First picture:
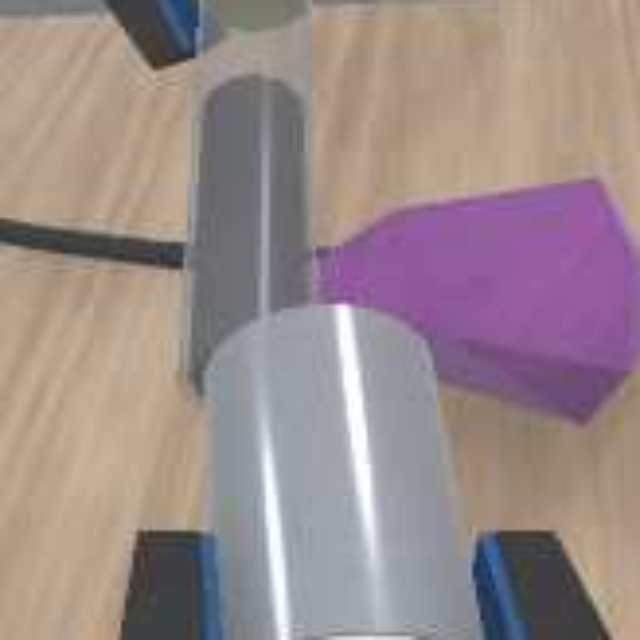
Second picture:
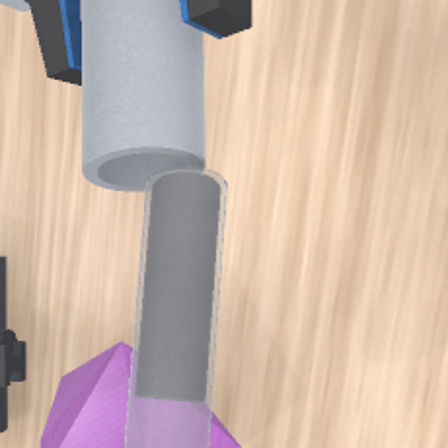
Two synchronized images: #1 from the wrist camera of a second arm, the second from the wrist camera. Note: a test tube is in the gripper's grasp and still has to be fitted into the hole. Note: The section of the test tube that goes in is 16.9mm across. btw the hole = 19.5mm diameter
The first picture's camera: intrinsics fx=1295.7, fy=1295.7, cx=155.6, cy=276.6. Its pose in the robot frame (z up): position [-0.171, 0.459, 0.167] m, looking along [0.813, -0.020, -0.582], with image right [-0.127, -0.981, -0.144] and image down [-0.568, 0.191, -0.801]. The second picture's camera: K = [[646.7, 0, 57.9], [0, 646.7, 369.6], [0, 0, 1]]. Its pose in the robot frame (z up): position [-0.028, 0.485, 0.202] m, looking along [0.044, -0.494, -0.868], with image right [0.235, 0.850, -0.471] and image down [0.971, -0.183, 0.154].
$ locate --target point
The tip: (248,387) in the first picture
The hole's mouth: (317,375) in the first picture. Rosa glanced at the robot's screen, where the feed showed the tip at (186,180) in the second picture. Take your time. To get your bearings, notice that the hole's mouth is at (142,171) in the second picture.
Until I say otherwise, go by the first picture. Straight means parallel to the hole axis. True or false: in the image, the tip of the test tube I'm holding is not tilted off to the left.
False

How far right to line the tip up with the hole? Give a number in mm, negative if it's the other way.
+8

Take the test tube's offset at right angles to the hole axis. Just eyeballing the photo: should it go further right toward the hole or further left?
It should go further right.

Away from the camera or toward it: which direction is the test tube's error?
Away from the camera.

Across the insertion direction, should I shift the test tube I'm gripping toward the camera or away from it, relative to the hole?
I should shift it toward the camera.

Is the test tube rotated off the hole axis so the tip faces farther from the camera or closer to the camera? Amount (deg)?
farther, 3.1°

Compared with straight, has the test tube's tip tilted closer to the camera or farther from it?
Farther from the camera.

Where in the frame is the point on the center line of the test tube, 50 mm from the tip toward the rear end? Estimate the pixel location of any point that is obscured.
(253,93)

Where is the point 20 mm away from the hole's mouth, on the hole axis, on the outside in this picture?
(303,247)

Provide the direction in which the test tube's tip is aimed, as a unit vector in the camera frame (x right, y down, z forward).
[-0.06, 0.79, -0.62]

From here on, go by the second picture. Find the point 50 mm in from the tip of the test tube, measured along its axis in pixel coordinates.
(168,417)

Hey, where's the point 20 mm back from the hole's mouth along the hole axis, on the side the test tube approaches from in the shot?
(143,264)

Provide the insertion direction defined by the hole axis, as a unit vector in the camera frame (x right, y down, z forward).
[0.00, -1.00, 0.07]

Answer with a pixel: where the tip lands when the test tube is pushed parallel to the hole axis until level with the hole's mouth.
(186,170)

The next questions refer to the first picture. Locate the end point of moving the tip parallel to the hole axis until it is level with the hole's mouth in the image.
(249,402)
